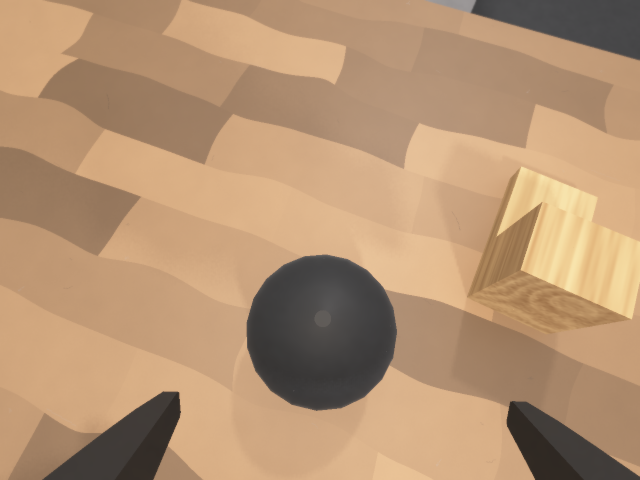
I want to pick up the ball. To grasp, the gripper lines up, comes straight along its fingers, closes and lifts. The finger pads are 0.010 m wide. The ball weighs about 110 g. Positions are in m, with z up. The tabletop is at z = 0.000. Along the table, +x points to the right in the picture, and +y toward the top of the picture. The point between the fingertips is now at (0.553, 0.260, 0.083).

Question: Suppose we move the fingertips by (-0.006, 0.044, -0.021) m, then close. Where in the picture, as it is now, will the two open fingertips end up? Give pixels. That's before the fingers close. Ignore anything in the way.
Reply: (195, 285) and (453, 293)

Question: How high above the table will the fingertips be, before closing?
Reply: 0.063 m

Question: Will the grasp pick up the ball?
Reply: No

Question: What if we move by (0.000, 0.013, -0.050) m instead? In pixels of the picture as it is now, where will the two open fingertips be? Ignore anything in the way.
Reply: (218, 364) and (452, 370)

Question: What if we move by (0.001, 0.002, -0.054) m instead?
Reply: (220, 389) and (454, 396)
